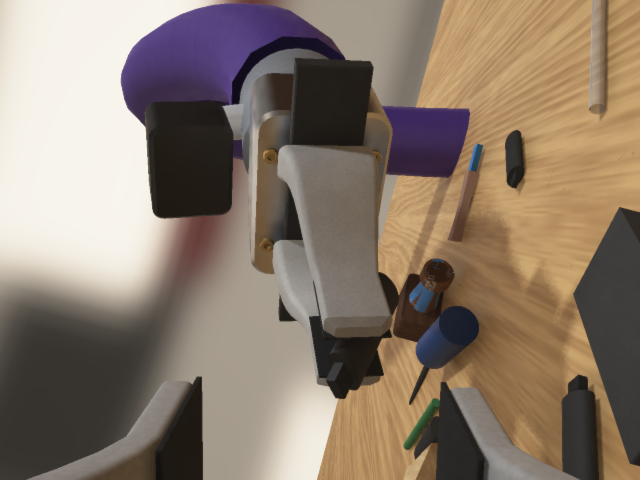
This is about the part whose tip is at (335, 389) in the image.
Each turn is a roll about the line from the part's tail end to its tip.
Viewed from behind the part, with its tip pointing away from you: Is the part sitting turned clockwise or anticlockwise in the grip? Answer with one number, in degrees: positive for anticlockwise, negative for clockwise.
-29

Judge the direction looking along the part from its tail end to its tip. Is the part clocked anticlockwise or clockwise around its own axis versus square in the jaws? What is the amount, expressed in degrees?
clockwise, 29°

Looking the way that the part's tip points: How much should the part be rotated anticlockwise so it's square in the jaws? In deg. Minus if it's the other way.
29
